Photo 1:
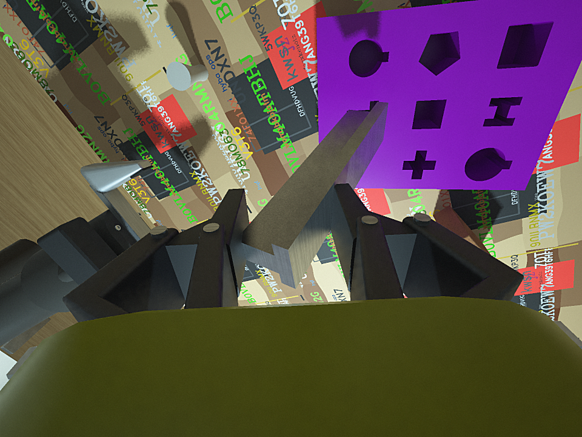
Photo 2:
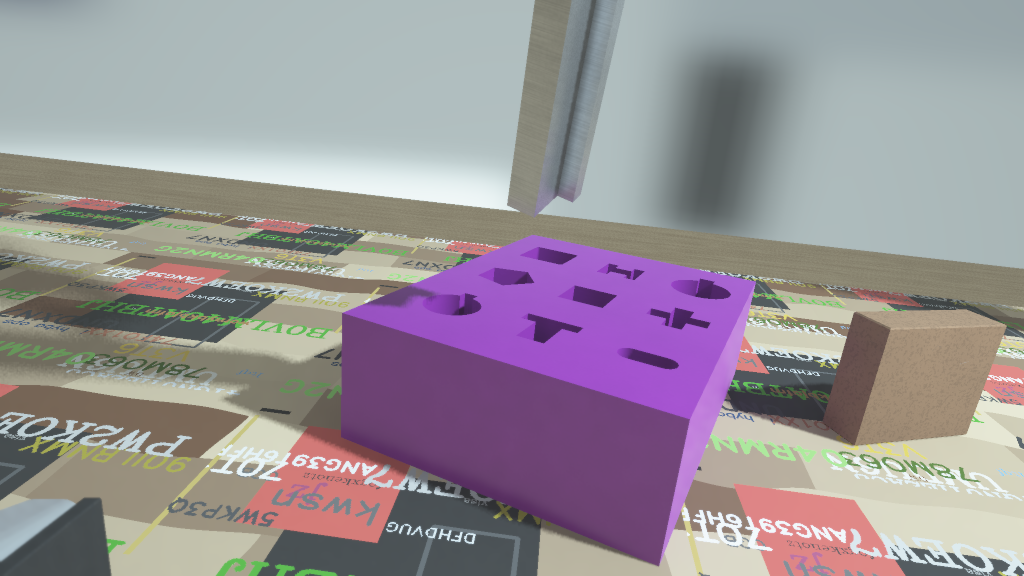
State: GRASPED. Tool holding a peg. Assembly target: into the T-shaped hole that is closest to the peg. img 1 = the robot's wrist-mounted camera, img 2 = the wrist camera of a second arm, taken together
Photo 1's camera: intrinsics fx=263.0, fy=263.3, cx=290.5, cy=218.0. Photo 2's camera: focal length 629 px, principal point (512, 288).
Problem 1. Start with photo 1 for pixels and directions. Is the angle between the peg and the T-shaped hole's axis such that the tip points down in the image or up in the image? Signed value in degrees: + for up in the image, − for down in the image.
13

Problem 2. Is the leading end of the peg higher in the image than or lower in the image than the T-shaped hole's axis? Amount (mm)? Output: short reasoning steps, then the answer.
Tip at (366, 120), T-shaped hole at (361, 117)
Gap along the axis ≈ 47.5 mm
Pushed straight in, it lands at (362, 106)
Its miss has a component of 11.6 px up in the image
Scale that way ≈ 1.4 px/mm
Offset = 11.6 / 1.4 = 8.3 mm
Answer: 8.3 mm higher

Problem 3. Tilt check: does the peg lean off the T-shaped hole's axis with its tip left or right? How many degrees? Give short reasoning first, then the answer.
Tip at (366, 120)
50 mm back along its center line: (334, 163)
If it were straight, that would be at (373, 144)
The difference has a component of 35.3 px left
At about 2.16 px/mm, that's 35.3 / 2.16 = 16.3 mm
Its rear end leans asin(16.3 / 50) = 19° that way, so its tip points right
Answer: 19 deg right
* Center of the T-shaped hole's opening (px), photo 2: (543, 329)
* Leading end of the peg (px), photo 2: (536, 196)
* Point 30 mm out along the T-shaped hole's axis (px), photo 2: (552, 250)
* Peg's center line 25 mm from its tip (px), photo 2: (548, 131)
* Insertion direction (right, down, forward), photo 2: [-0.10, 0.94, 0.32]
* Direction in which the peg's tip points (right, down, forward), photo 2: [-0.12, 0.74, 0.67]
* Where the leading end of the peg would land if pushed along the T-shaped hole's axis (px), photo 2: (523, 323)

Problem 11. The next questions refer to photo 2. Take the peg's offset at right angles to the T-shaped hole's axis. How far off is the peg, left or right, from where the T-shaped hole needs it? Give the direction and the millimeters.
7.5 mm left

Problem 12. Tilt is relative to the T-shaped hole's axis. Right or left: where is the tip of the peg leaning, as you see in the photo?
left

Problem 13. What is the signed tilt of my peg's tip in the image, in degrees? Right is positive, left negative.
-3°
